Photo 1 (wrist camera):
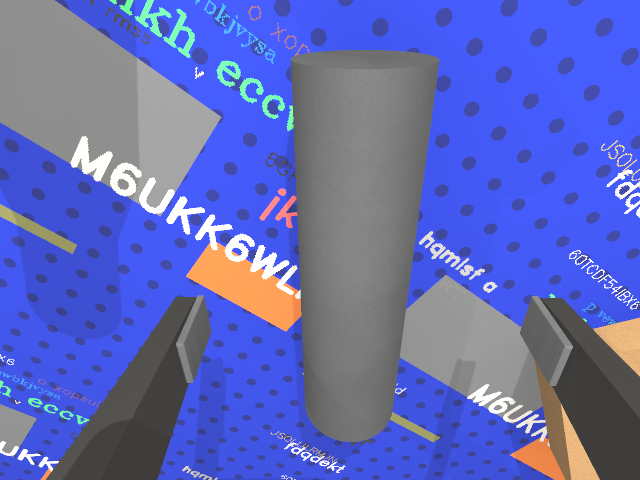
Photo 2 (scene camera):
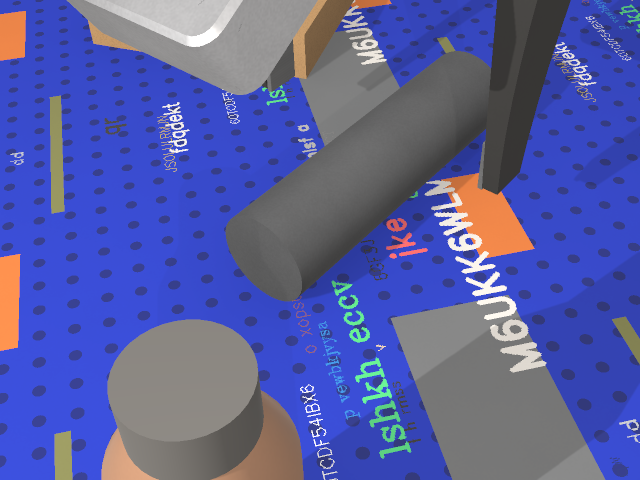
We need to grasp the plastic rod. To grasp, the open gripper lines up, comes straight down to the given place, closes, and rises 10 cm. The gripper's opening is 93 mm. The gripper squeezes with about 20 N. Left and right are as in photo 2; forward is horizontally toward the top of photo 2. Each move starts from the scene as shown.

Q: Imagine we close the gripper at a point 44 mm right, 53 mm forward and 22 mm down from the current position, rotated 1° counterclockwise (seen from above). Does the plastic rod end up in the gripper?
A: No

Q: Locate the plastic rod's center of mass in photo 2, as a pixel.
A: [375, 166]

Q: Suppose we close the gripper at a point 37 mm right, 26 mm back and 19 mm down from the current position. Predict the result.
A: A finger hits the plastic rod on the way in.

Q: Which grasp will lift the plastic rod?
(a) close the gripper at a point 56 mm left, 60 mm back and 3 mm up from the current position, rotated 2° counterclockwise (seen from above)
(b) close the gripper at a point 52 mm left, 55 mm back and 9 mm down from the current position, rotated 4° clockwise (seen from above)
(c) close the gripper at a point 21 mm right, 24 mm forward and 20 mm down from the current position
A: (c)

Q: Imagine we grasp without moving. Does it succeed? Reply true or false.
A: false

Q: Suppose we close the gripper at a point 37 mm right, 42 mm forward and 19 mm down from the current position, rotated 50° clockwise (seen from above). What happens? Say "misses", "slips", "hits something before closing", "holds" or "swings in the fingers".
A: slips

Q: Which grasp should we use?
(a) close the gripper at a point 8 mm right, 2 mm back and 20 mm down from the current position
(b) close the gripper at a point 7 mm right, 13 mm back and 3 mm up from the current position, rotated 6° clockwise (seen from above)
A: (a)
